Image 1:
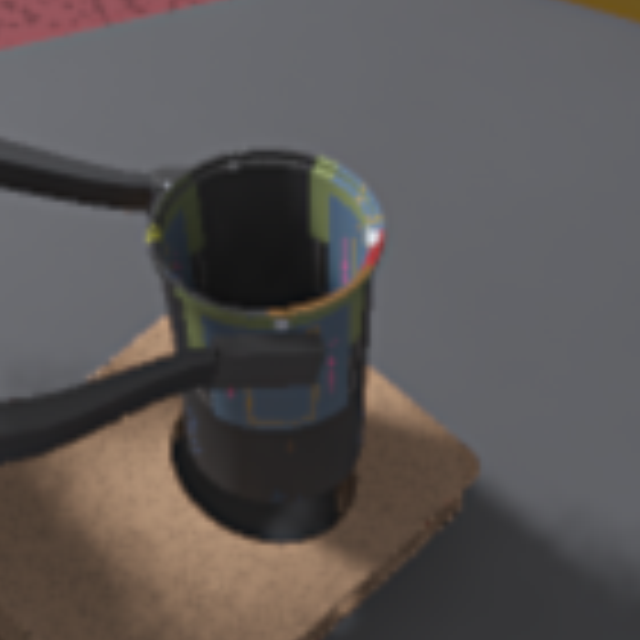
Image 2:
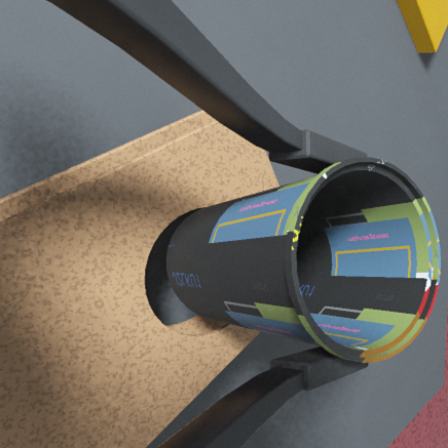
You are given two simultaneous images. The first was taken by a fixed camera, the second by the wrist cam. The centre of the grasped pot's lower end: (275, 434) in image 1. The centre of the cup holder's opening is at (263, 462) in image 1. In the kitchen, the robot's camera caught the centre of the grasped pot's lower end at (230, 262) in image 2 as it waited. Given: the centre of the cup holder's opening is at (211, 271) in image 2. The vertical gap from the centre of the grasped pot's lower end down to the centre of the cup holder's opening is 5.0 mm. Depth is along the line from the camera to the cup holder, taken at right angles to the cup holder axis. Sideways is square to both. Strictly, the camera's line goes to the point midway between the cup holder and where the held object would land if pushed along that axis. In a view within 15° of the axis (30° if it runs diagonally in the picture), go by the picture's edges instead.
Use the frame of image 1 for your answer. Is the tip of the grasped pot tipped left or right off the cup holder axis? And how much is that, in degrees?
right, 15.9°

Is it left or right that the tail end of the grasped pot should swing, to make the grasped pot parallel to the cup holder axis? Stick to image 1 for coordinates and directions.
right

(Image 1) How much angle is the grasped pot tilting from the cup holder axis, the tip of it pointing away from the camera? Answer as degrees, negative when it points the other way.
-0.4

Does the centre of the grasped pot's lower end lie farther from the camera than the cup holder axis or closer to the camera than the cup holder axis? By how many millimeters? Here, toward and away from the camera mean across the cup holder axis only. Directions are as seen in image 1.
farther, 4.3 mm

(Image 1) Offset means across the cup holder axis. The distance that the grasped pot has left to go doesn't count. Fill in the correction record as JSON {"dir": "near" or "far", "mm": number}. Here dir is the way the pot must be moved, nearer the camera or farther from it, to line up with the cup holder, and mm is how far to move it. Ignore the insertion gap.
{"dir": "near", "mm": 4.3}
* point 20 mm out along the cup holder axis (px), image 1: (285, 411)
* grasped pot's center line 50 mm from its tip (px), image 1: (266, 275)
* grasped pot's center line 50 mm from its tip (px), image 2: (339, 260)
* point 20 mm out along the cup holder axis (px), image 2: (259, 282)
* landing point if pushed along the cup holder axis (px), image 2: (218, 260)
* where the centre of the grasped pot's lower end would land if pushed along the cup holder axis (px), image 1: (269, 447)

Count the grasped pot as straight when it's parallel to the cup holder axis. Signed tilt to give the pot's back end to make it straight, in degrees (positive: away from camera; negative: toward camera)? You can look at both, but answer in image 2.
+14.7°
